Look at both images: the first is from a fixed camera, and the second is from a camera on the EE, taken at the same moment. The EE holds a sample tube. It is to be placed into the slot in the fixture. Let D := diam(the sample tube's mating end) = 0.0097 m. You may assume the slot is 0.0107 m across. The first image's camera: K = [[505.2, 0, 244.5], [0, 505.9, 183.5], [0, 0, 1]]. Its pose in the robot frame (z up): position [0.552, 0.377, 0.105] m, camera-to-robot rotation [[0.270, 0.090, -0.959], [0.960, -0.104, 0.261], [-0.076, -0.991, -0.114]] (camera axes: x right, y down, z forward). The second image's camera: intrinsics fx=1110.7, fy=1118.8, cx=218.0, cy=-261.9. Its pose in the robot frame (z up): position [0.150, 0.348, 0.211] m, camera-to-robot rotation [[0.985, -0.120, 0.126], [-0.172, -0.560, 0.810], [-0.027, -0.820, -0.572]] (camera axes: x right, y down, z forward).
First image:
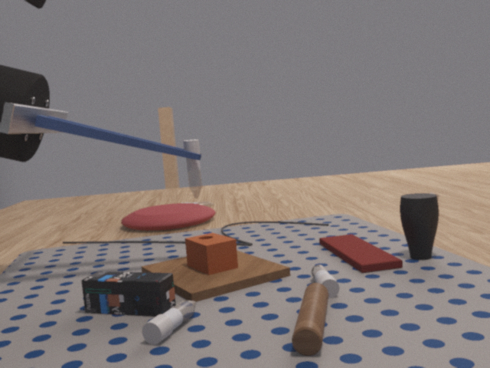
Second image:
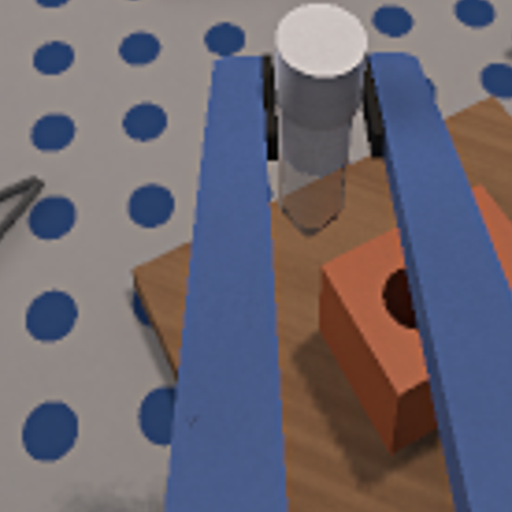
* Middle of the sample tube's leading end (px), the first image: (196, 197)
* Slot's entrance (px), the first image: (205, 237)
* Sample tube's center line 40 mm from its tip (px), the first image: (191, 145)
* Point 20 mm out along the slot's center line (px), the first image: (203, 210)
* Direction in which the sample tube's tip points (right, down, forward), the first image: [0.09, 0.99, 0.13]
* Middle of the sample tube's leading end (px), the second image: (308, 230)
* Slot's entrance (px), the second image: (414, 297)
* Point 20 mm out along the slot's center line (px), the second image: (424, 229)
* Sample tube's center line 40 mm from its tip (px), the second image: (320, 58)
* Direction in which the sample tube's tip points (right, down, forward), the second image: [0.01, 0.81, 0.58]
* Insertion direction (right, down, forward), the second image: [0.03, 0.82, 0.57]
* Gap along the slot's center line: 27 mm
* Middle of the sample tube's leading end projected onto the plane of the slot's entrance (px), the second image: (305, 324)
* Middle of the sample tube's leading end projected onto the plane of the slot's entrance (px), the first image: (199, 233)
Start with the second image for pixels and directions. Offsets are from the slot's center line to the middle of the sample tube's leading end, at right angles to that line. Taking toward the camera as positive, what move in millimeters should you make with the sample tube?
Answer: -8 mm
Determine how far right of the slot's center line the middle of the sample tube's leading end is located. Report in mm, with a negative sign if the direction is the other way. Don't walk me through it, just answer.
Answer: -18
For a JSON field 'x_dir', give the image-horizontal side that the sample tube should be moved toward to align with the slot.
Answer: right
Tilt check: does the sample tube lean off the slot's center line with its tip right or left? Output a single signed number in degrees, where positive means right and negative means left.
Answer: -1.2
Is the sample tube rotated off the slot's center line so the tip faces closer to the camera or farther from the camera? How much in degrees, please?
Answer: Farther, 0.6 degrees
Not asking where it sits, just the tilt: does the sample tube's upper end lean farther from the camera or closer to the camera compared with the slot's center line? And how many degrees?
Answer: Closer, 0.6 degrees
